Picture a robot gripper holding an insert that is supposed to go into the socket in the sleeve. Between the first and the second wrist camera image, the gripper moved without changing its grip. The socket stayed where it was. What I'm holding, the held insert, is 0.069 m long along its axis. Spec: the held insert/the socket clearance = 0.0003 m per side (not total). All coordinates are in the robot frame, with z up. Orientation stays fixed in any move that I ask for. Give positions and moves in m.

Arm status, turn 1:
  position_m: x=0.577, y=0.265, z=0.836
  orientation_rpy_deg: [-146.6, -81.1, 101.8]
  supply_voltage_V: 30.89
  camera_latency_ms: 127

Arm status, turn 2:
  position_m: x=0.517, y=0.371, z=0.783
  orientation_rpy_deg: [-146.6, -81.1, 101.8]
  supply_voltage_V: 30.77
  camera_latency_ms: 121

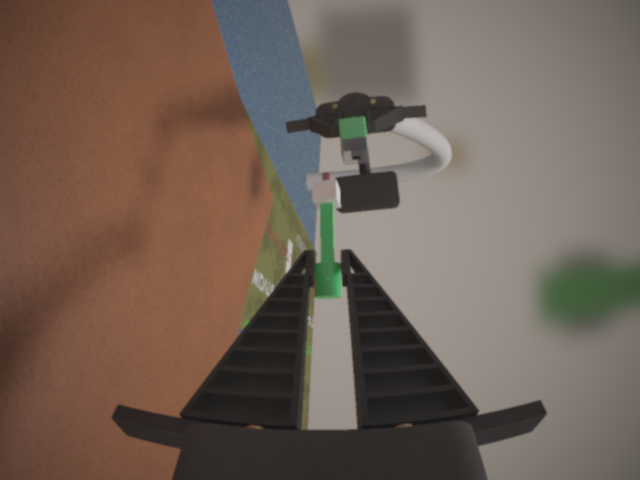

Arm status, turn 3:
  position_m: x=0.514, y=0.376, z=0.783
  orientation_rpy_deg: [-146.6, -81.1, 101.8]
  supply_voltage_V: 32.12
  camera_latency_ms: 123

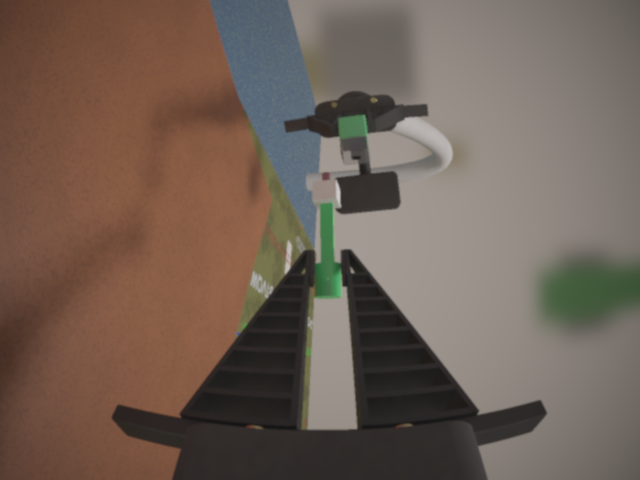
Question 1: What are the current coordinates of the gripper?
x=0.514, y=0.376, z=0.783

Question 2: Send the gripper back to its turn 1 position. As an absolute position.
x=0.577, y=0.265, z=0.836
